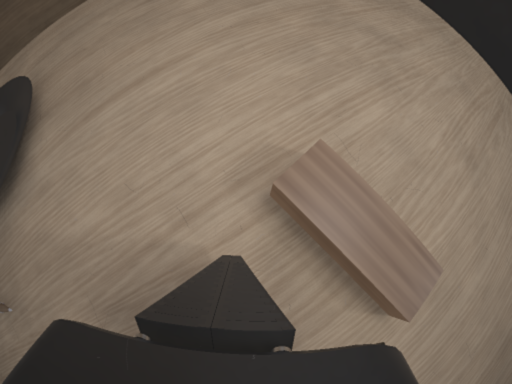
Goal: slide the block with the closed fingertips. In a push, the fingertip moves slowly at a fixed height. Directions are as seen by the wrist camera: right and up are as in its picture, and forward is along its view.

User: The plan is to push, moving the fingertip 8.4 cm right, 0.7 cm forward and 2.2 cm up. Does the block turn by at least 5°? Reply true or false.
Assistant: true
